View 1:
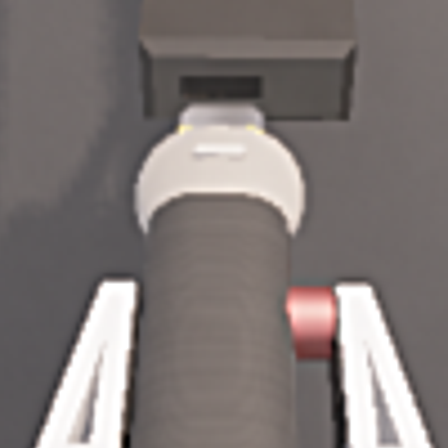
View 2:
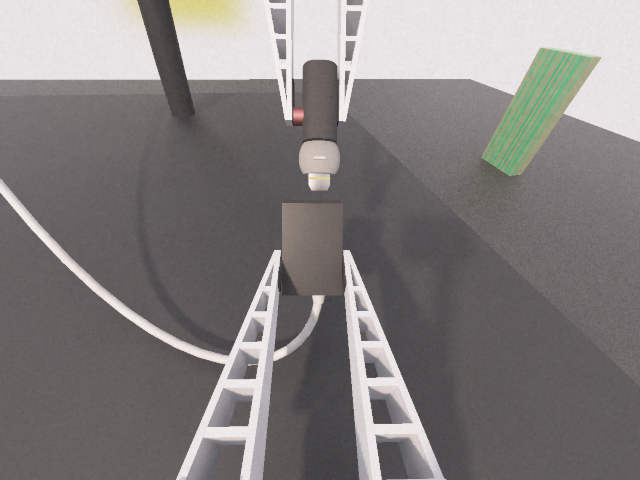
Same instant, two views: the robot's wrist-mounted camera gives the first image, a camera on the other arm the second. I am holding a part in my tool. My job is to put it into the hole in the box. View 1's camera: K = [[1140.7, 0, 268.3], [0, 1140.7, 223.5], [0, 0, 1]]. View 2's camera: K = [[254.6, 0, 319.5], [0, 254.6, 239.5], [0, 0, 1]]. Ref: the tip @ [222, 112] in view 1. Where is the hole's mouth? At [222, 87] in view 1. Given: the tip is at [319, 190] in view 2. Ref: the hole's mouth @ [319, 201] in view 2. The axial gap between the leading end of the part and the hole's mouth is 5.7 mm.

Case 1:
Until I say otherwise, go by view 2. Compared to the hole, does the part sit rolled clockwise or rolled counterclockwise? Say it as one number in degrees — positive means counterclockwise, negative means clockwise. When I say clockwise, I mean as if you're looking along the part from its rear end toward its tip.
0.0

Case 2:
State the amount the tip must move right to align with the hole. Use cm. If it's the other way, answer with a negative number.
0.00

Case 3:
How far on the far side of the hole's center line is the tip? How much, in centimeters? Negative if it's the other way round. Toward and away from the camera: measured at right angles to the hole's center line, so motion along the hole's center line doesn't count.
0.00
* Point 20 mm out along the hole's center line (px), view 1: [220, 180]
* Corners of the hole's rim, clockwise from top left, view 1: [181, 76], [263, 77], [262, 98], [182, 97]
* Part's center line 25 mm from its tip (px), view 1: [219, 236]
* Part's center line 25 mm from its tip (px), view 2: [319, 144]
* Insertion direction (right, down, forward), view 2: [-0.01, 1.00, 0.06]
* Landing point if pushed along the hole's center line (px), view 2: [319, 201]
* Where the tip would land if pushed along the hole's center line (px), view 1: [222, 87]
